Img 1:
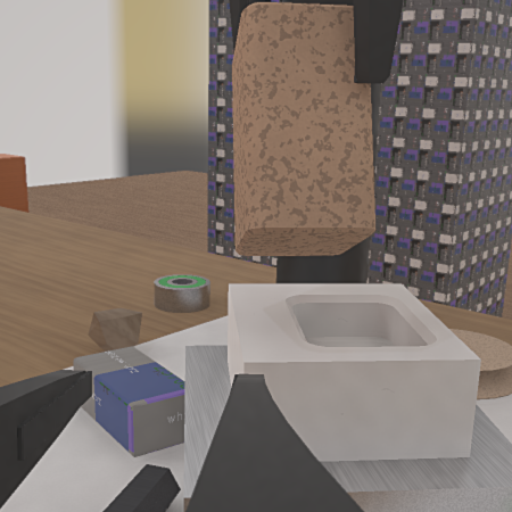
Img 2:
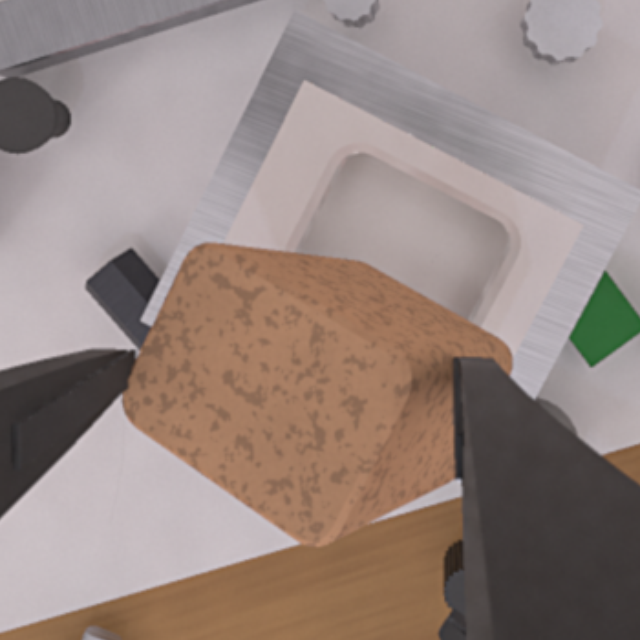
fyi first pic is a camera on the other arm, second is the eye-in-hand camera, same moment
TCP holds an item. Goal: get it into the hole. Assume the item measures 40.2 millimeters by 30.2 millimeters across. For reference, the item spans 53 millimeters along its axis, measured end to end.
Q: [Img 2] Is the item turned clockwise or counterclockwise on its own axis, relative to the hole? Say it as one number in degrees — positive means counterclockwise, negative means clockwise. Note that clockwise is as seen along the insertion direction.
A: 0.9
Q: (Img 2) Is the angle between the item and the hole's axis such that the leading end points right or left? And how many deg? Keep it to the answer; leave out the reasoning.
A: 19.1° right
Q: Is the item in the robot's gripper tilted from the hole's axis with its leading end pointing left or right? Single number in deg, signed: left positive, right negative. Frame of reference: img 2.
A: -19.1
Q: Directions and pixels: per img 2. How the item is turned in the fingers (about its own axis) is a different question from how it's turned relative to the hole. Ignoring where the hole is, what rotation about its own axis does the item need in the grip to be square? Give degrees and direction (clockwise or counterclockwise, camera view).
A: 26.8° counterclockwise
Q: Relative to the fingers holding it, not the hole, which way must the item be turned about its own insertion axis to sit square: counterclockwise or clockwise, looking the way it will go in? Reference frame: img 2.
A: Counterclockwise
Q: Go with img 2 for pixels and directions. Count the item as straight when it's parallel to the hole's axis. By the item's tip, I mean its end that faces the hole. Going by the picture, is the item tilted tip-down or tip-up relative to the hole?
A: tip-down
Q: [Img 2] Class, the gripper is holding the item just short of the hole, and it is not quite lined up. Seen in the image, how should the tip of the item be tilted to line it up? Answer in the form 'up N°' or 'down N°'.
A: up 9.0°
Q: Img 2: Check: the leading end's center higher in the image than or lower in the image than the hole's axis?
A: Lower
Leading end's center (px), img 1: (300, 245)
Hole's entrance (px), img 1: (355, 317)
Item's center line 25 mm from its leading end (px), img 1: (297, 147)
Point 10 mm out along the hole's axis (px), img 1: (357, 282)
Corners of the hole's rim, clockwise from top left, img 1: (289, 296), (390, 296), (434, 343), (312, 344)
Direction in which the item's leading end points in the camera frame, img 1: [0.02, 1.00, -0.09]
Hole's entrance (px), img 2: (401, 252)
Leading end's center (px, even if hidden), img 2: (398, 369)
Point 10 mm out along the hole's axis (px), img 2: (399, 257)
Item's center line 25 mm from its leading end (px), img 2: (342, 377)
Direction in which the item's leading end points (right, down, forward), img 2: [0.33, 0.07, 0.94]
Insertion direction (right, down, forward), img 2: [0.01, -0.09, 1.00]
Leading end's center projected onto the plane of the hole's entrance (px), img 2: (403, 346)
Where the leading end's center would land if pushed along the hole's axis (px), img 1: (296, 329)
